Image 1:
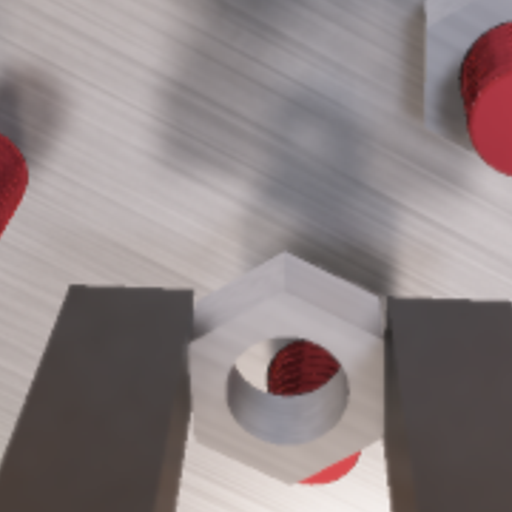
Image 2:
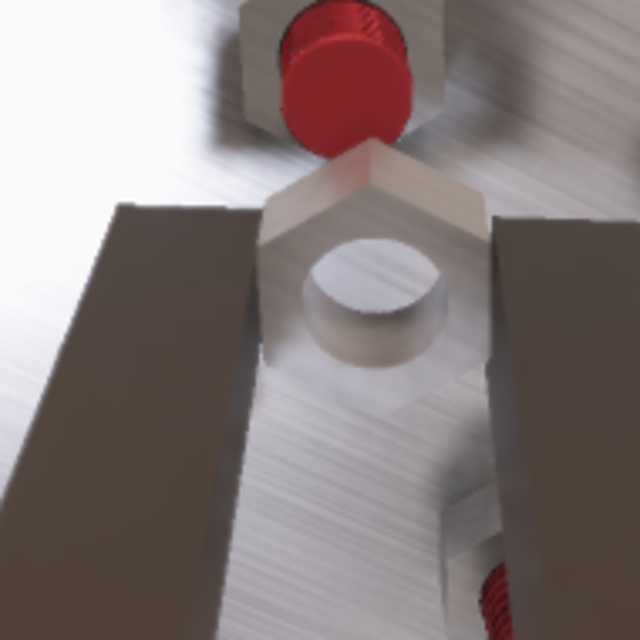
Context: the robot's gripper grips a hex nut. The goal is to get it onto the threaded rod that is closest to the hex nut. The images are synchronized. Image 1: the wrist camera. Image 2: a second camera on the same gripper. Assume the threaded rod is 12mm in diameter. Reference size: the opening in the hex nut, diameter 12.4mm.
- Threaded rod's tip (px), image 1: (310, 446)
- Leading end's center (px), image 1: (288, 345)
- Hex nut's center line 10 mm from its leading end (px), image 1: (287, 391)
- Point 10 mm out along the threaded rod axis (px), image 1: (305, 501)
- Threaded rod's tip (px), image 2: (347, 100)
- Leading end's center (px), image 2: (375, 251)
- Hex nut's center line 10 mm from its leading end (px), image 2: (374, 304)
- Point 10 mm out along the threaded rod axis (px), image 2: (351, 135)
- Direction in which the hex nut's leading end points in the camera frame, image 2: [0.03, -0.43, 0.90]
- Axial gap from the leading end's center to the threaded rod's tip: 1.1 mm
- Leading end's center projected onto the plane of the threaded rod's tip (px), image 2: (375, 247)
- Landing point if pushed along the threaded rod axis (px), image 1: (289, 340)

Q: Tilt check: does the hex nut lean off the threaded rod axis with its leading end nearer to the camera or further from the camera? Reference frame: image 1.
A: Further

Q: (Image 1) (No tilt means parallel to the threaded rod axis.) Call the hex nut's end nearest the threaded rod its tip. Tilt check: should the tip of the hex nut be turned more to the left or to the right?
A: right

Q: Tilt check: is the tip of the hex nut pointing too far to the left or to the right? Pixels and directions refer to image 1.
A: left

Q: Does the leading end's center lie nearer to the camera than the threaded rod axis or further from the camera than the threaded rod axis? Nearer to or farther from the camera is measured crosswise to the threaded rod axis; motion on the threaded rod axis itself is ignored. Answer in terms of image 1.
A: Nearer

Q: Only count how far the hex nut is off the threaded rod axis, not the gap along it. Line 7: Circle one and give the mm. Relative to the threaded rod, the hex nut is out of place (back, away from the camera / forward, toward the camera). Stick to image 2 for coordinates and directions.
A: Back, away from the camera, 14.0 mm
